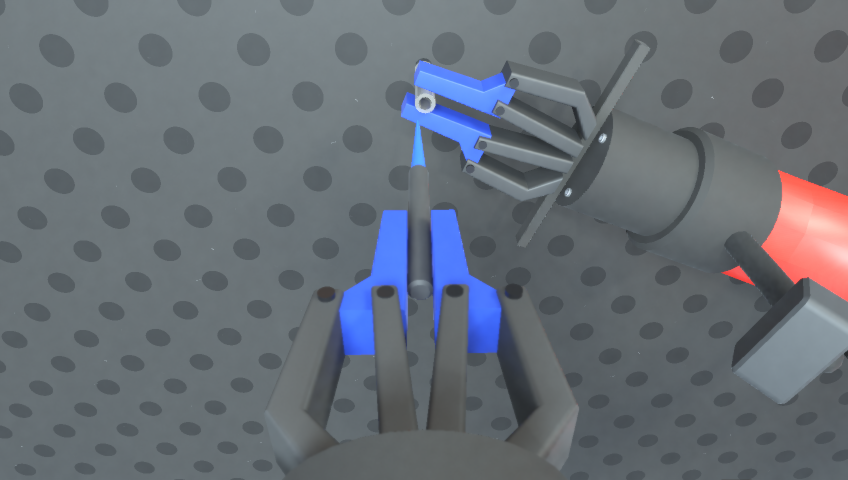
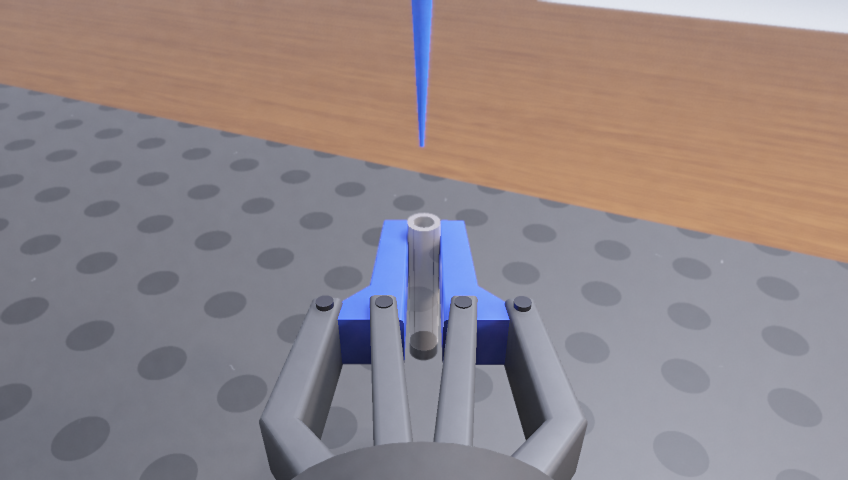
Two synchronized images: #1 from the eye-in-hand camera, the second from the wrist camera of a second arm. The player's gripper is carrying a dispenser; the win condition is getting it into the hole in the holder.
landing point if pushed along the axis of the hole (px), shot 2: (421, 215)
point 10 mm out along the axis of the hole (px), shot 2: (424, 193)
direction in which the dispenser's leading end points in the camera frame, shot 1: [-0.01, -0.57, 0.82]
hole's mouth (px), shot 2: (423, 221)
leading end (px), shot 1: (417, 121)
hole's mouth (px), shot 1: (425, 103)
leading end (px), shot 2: (421, 146)
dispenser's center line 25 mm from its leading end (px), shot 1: (418, 145)
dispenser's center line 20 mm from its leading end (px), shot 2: (421, 76)
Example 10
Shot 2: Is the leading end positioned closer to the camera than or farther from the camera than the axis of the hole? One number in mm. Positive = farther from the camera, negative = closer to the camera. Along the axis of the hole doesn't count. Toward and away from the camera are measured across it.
3.8
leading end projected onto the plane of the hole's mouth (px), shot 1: (417, 102)
